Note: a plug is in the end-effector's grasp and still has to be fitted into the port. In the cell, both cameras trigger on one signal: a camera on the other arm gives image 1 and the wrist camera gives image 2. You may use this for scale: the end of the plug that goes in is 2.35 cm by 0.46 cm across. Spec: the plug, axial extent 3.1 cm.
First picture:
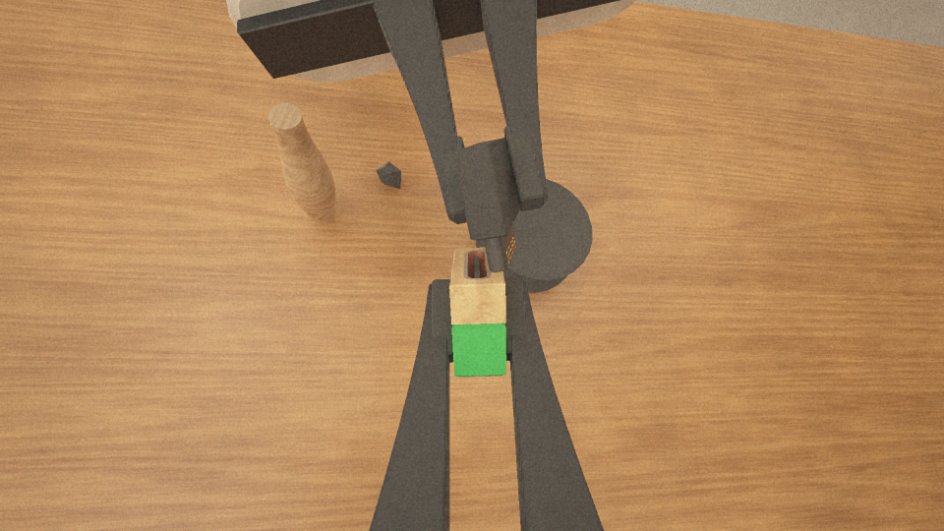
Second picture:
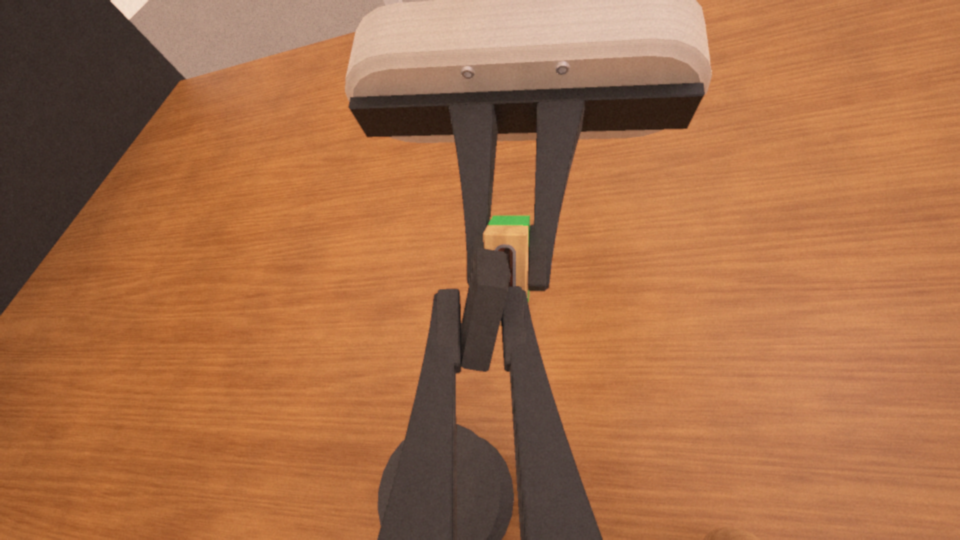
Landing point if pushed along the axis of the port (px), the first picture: [504, 262]
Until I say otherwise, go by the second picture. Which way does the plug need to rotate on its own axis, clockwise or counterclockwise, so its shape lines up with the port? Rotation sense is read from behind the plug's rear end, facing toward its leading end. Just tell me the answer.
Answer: Counterclockwise
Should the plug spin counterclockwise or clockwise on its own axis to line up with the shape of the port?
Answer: Counterclockwise
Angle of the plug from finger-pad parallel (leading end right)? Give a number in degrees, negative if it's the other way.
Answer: 0
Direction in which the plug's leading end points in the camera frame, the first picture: [0.20, 0.93, 0.30]
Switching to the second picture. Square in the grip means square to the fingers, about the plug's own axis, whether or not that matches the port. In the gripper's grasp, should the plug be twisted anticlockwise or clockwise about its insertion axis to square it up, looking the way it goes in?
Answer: Anticlockwise
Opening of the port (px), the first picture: [476, 263]
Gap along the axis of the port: 1.6 mm
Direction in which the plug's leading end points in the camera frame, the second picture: [-0.02, -0.36, 0.93]
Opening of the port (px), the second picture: [505, 282]
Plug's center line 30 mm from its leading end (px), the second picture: [483, 328]
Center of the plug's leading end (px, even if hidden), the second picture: [481, 283]
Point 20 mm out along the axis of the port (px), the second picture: [498, 309]
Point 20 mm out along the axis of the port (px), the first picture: [474, 191]
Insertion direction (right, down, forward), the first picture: [0.03, 0.95, 0.32]
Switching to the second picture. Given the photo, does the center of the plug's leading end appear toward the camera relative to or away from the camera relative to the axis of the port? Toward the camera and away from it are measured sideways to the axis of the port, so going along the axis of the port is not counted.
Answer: Away
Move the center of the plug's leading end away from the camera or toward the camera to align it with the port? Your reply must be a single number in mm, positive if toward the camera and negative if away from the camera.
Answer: 2.1
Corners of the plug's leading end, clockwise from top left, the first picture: [502, 245], [517, 243], [506, 271], [488, 273]
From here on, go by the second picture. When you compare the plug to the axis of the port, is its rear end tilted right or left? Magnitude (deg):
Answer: Right, 9°
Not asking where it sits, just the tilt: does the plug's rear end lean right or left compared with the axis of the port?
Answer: Right
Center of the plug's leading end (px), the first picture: [504, 257]
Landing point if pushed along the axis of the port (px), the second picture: [482, 281]
